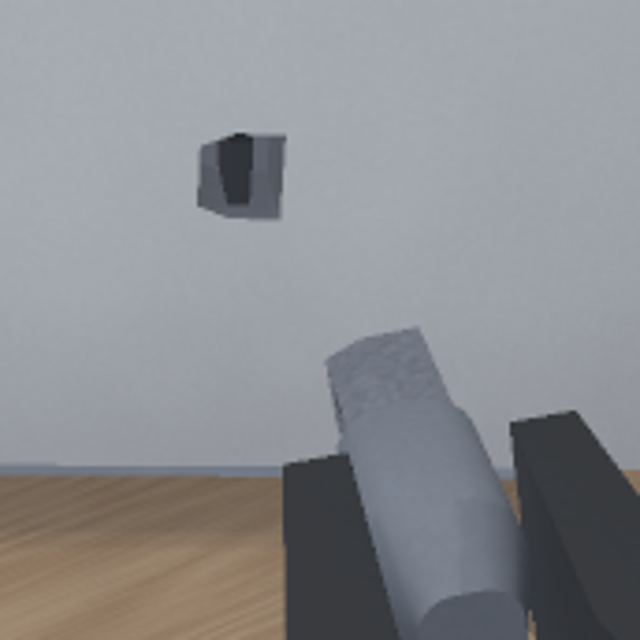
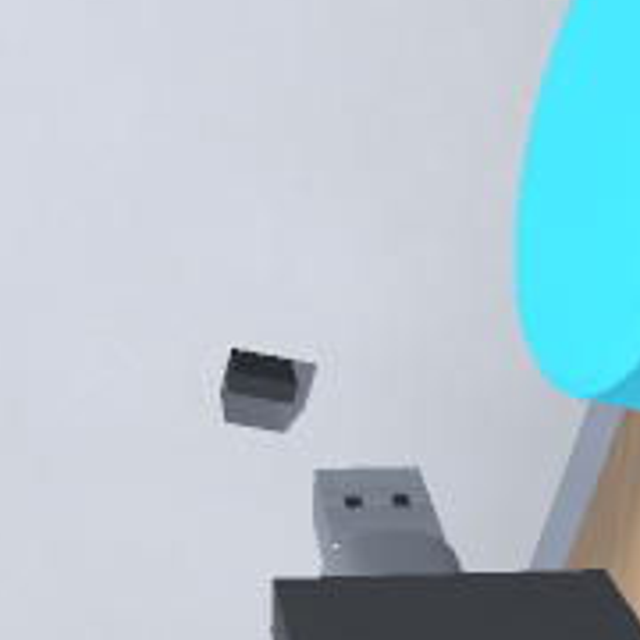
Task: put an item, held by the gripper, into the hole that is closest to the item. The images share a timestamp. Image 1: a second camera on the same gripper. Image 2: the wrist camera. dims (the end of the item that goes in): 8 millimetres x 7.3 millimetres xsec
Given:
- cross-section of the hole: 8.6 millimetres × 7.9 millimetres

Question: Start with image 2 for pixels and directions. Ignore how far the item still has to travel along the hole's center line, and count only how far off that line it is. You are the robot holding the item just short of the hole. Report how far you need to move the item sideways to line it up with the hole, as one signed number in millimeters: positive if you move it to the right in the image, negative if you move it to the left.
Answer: -5 mm
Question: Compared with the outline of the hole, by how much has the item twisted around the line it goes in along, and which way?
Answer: Anticlockwise, 12.9°.
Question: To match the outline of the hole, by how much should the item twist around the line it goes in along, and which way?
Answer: Clockwise, 12.9°.
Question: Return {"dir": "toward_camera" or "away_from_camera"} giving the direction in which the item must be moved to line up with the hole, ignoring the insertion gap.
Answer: {"dir": "away_from_camera"}
